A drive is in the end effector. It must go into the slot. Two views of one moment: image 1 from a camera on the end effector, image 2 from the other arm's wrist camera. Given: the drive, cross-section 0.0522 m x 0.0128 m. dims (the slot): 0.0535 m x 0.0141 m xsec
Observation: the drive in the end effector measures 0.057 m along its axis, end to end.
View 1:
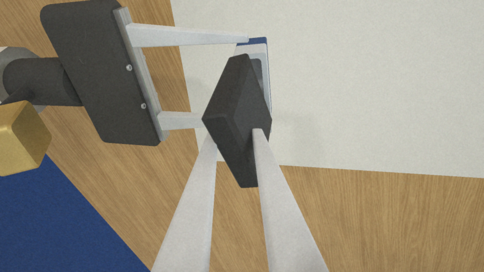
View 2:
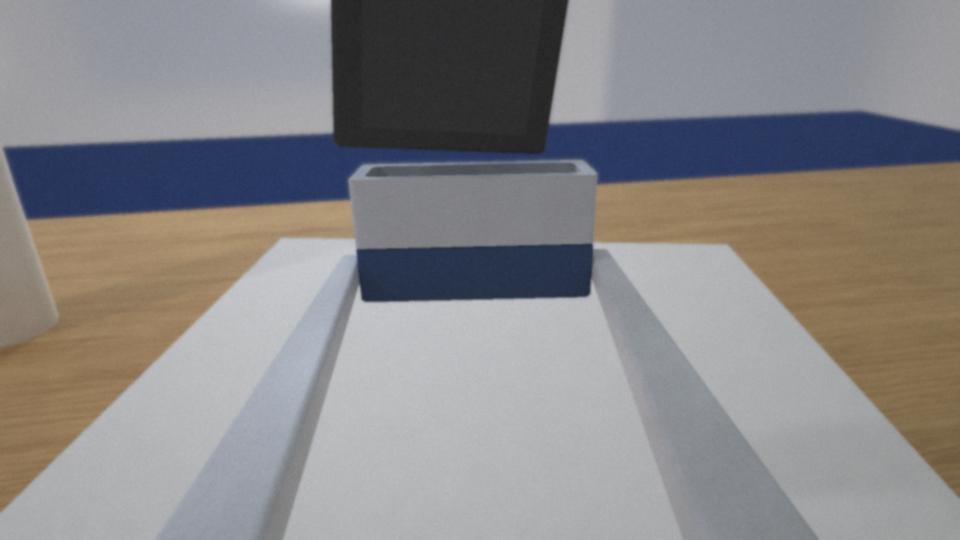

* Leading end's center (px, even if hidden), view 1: (252, 91)
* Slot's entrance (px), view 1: (253, 97)
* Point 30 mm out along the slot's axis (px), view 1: (251, 122)
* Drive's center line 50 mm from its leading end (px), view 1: (236, 147)
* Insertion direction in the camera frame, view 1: [0.08, -0.59, 0.80]
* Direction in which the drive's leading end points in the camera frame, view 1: [0.19, -0.68, 0.71]
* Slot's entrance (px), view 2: (473, 169)
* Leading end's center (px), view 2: (440, 144)
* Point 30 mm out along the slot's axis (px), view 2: (470, 42)
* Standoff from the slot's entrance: 6.4 mm
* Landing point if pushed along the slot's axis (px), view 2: (441, 169)
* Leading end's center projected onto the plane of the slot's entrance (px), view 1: (252, 86)
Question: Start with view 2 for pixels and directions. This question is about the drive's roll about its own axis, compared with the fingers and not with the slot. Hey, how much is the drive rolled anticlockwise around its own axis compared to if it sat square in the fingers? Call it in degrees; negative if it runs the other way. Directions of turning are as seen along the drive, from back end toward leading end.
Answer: 20
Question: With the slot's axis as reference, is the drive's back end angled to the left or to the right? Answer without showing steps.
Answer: Right
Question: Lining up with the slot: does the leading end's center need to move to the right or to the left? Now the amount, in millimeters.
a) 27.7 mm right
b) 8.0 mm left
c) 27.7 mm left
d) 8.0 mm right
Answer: d
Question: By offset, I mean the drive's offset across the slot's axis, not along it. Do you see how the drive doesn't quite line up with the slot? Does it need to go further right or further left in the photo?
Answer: It needs to go further right.
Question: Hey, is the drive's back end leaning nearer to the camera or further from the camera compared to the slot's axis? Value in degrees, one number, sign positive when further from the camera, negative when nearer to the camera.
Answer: -7
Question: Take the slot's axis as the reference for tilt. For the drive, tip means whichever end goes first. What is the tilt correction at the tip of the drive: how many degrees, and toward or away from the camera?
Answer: 7° toward the camera
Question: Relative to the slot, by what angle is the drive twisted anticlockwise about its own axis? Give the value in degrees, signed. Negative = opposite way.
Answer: 12
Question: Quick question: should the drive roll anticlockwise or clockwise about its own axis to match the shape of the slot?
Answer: Clockwise
